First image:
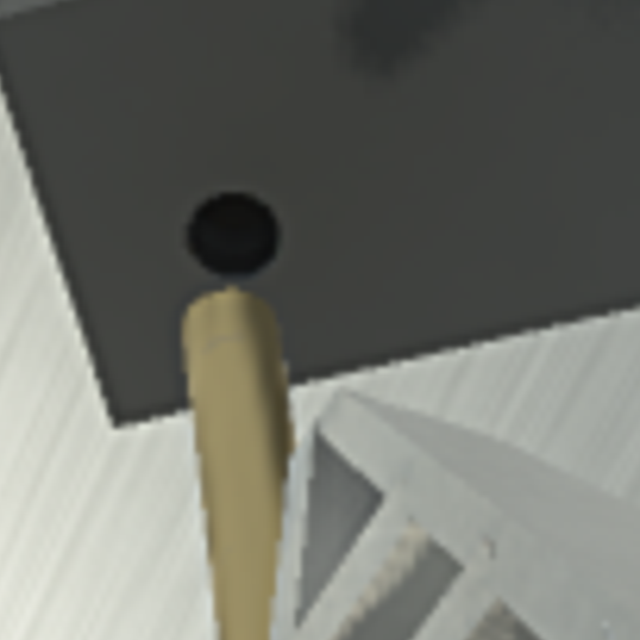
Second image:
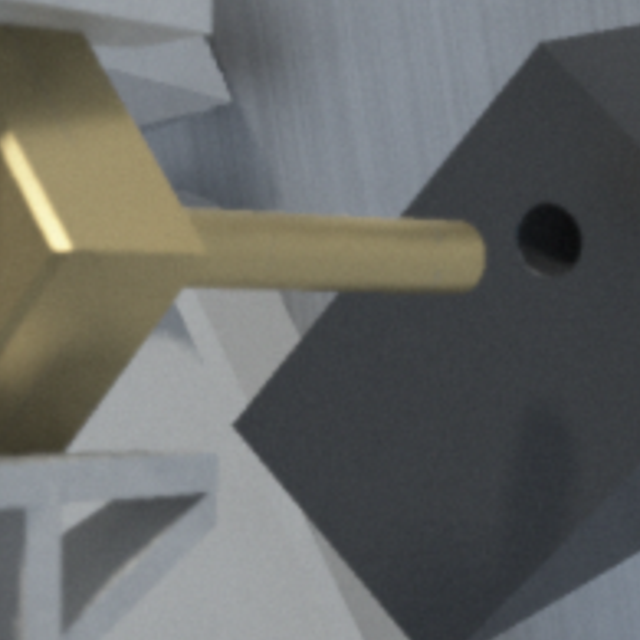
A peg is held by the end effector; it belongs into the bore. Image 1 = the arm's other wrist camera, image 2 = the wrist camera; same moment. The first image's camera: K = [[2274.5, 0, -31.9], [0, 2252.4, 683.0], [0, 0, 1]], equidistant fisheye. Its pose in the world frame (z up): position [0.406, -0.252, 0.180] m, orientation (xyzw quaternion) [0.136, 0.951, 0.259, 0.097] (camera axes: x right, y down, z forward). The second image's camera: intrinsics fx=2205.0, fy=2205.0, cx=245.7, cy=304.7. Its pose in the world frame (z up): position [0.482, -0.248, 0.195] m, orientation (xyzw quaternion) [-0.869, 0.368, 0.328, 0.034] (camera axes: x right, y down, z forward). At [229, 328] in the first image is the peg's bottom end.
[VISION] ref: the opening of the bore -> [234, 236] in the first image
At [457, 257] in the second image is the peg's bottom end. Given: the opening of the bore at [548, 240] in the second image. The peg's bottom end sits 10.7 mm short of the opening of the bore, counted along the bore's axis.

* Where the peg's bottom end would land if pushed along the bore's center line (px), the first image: [231, 248]
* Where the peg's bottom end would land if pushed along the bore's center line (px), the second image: [544, 230]
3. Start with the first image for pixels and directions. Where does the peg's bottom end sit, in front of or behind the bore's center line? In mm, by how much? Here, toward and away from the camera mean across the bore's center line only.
Behind, 1 mm
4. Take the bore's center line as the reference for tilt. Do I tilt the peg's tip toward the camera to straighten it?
No.
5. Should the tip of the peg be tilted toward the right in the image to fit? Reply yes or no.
yes
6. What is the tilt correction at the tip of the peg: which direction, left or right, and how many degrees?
Right, 6.0°
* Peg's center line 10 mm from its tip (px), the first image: [249, 468]
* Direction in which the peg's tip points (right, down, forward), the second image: [0.76, 0.01, 0.65]
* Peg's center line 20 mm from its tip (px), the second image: [202, 248]
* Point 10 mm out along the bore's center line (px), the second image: [467, 266]
